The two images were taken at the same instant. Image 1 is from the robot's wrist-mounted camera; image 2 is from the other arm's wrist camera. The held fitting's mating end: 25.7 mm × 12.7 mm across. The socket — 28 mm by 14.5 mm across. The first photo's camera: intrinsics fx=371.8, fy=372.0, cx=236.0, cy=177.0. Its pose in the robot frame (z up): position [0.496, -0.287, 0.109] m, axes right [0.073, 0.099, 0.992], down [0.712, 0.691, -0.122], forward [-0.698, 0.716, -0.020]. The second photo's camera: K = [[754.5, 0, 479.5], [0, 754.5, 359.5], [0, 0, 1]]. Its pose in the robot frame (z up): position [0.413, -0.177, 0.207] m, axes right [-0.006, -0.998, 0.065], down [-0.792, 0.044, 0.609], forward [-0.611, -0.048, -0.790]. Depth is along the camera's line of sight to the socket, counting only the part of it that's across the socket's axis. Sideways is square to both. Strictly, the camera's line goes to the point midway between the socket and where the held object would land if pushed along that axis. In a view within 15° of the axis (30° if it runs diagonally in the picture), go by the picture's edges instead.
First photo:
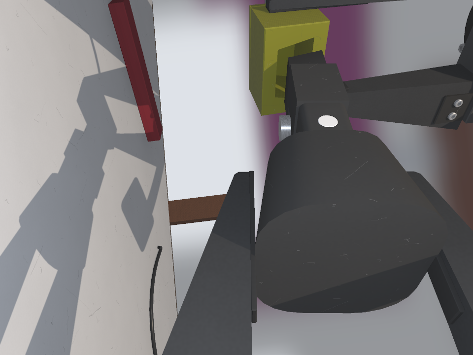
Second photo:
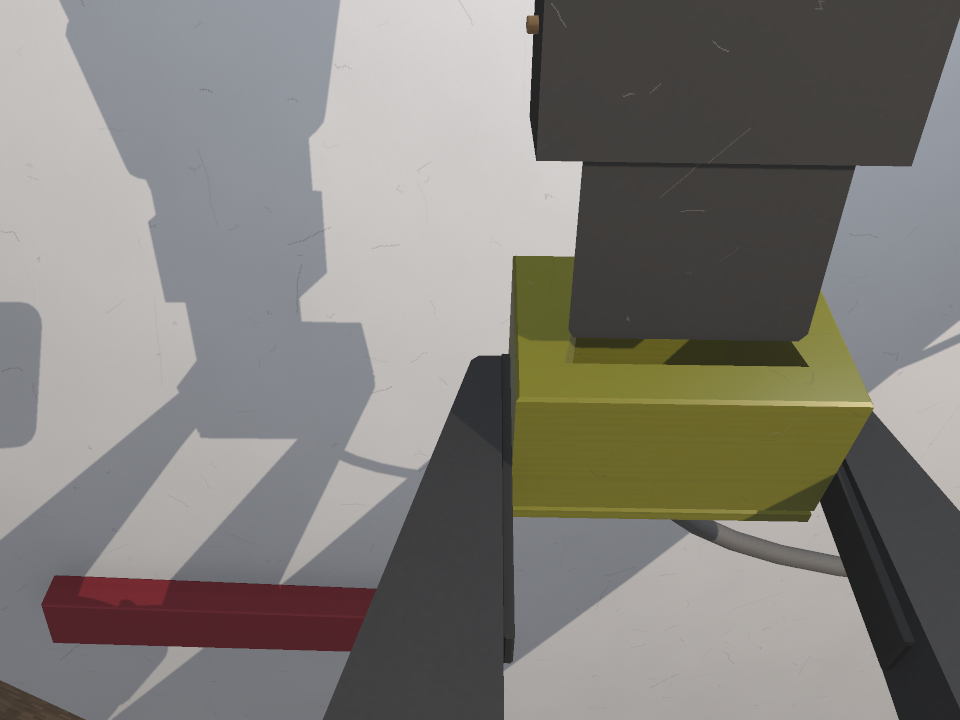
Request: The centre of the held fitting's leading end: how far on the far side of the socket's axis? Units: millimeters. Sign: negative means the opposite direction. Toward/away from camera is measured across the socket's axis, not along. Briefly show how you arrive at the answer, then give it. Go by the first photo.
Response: The first photo: leading end at [301, 79], socket at [293, 72]
The second photo: leading end at [674, 312], socket at [676, 321]
Let g be the gap along the axis, d the offset away from the first photo's camera, and s the offset to the right in the first photo
s ≈ 1.3 mm
In the first photo it looks 4.1 mm out along the axis: 0.58 g + 0.81 d - 0.01 s = 4.1
In the second photo it looks 1.0 mm out along the axis: 0.75 g - 0.52 d - 0.4 s = 1.0
Solving: g = 3.7 mm, d = 2.4 mm
=> +2.4

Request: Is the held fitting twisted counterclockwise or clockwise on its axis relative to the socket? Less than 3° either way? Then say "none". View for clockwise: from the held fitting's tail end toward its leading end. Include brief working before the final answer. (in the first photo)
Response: Across its leading end, its midline runs from [286, 79] to [316, 78]
Matched to the socket, that would run from [286, 79] to [316, 78]
So it's rolled about 0°
=> none

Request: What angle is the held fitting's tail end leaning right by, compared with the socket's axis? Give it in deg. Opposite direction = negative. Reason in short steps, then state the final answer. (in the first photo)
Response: Leading end at [301, 79]
50 mm back along its center line: [318, 162]
If it were straight, that would be at [355, 159]
The difference has a component of 31.3 px left
At about 3.31 px/mm, that's 31.3 / 3.31 = 9.5 mm
Its tail end leans asin(9.5 / 50) = 11° that way, so its leading end points right
=> -11
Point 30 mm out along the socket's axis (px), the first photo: [320, 114]
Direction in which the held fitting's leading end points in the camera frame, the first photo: [0.02, -0.70, 0.71]
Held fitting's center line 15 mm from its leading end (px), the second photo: [695, 186]
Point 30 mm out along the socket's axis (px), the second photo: [738, 84]
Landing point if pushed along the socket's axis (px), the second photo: [668, 335]
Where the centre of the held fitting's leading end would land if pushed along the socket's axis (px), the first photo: [298, 74]

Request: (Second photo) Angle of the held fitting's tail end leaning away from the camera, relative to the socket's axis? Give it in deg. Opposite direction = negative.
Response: +13

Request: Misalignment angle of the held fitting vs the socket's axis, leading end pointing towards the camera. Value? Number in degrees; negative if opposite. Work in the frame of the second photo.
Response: +13
